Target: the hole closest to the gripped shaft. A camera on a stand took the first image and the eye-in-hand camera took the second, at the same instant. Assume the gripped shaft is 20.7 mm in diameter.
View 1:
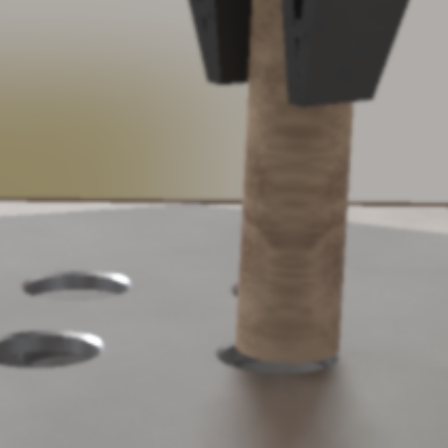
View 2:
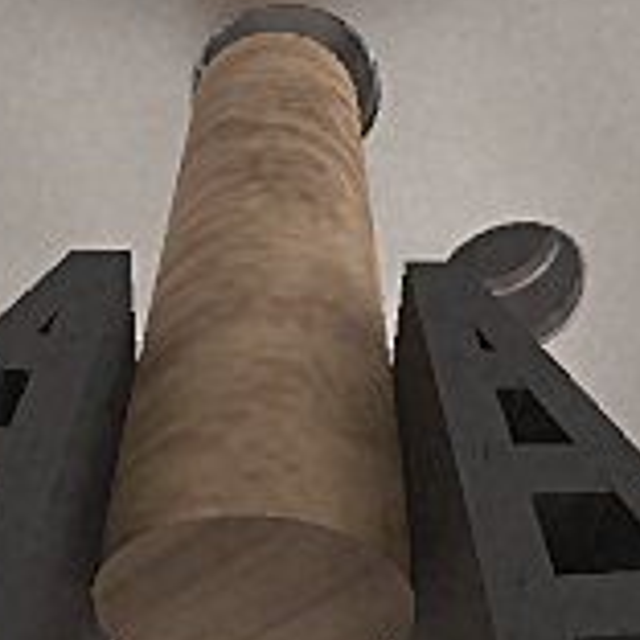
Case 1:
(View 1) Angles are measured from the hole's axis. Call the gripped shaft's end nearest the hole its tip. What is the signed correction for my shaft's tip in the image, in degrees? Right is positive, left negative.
2°

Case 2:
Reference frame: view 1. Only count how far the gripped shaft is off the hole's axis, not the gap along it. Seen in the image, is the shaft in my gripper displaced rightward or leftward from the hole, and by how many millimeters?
Rightward, 1.8 mm
